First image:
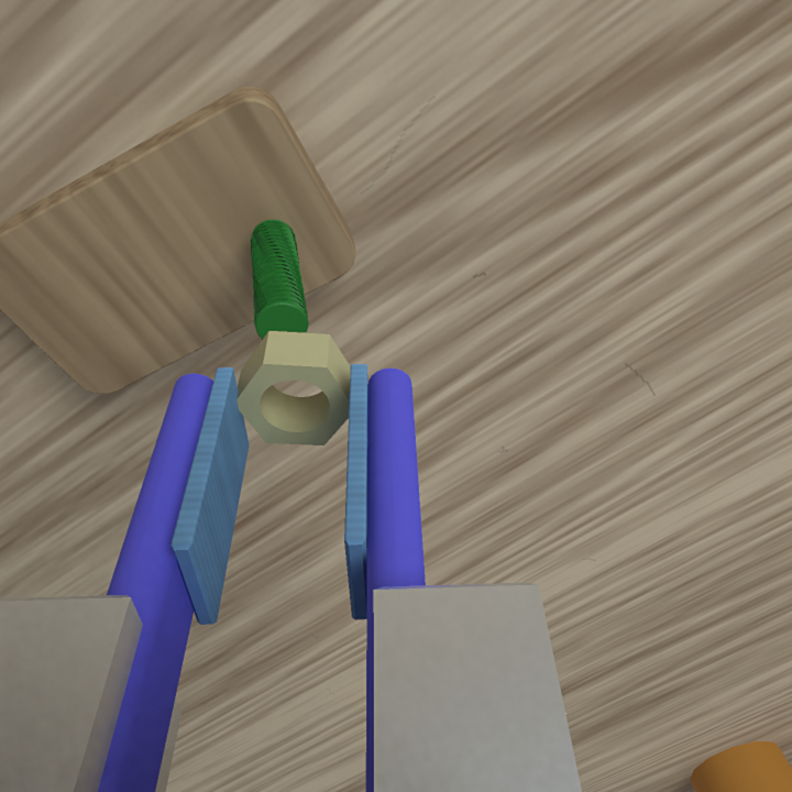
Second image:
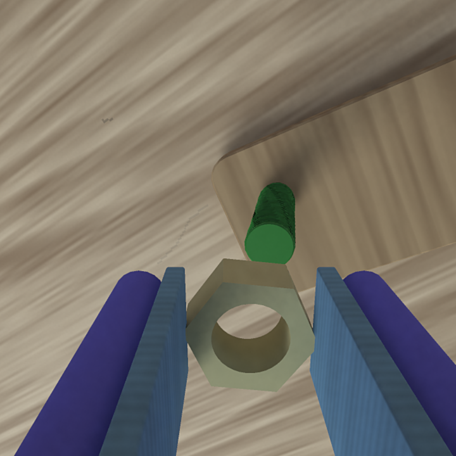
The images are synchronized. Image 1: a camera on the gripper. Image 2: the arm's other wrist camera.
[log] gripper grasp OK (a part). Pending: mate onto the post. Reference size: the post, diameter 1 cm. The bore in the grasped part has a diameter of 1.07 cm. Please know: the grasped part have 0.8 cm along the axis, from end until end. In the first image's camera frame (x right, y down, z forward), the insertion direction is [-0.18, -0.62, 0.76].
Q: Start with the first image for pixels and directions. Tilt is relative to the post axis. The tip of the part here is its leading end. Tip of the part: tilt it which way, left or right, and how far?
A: 9° to the left
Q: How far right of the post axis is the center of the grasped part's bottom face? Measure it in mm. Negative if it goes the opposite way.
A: 2
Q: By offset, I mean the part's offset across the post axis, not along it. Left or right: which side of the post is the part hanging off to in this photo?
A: right
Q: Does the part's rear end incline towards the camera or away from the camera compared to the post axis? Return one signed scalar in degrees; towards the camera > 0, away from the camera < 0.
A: -1
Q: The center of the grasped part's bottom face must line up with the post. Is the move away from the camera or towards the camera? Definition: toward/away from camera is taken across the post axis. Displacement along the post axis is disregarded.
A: Away
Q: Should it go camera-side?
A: No.
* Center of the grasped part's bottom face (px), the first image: [299, 371]
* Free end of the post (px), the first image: [281, 325]
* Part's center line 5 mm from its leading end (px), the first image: [296, 392]
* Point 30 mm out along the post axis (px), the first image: [292, 434]
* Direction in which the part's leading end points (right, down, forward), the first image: [-0.03, -0.65, 0.76]
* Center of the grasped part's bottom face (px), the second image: [248, 308]
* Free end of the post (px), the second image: [269, 246]
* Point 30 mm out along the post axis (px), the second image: [255, 333]
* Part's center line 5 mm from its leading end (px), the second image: [249, 325]
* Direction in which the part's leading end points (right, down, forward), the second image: [0.00, -0.30, 0.95]
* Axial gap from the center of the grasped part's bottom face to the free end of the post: 19 mm
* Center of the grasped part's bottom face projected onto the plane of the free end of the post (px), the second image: [258, 260]
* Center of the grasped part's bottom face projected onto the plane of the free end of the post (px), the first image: [291, 310]
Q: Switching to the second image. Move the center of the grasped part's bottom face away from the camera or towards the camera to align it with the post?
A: Towards
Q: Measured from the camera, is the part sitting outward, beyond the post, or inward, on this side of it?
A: Outward
